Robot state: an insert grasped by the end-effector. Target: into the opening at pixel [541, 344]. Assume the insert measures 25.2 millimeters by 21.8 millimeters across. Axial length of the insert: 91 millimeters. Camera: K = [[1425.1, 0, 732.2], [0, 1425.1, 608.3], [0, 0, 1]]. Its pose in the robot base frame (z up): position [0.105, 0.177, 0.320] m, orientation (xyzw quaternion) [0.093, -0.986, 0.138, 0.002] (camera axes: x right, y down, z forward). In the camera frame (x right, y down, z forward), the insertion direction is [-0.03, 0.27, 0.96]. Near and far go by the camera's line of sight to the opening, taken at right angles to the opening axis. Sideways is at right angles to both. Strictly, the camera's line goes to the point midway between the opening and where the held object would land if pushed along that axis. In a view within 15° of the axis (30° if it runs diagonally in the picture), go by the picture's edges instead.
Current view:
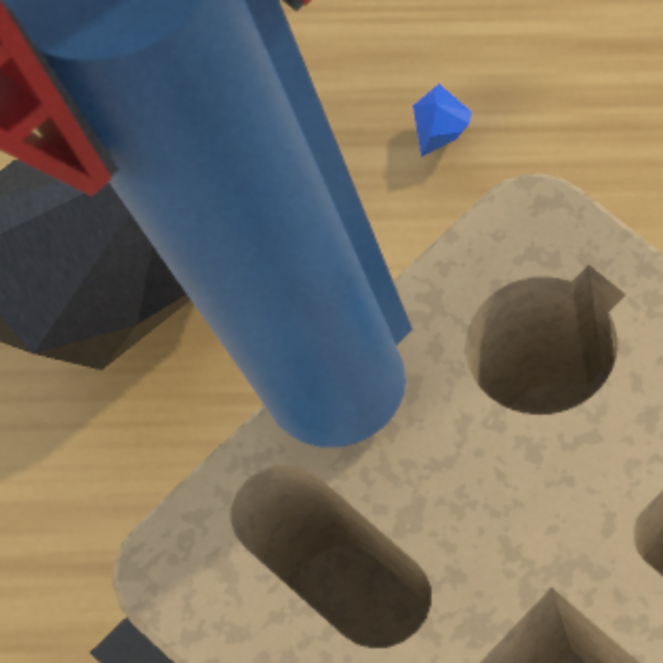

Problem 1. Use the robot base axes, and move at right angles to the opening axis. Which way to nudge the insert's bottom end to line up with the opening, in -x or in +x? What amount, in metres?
-x, 0.0289 m

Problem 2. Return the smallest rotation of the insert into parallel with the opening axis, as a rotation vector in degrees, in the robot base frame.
[0, 0, 0]

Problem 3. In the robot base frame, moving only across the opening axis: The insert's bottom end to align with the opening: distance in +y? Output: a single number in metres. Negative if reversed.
-0.0147

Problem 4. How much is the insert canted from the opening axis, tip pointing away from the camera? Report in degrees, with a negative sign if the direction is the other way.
-1

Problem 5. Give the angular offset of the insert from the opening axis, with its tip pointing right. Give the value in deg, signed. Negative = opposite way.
0

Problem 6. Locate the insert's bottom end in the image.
(335, 382)

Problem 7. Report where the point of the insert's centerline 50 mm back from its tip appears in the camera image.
(235, 204)

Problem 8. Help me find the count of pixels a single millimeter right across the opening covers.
6.2

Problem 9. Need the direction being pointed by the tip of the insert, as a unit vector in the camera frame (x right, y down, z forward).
[-0.03, 0.28, 0.96]

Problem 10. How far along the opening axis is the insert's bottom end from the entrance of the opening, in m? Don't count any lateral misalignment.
0.0047 m

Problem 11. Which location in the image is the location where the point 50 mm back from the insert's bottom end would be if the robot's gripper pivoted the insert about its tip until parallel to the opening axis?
(236, 207)

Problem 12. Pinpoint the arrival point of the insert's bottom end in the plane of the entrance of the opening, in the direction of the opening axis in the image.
(342, 395)
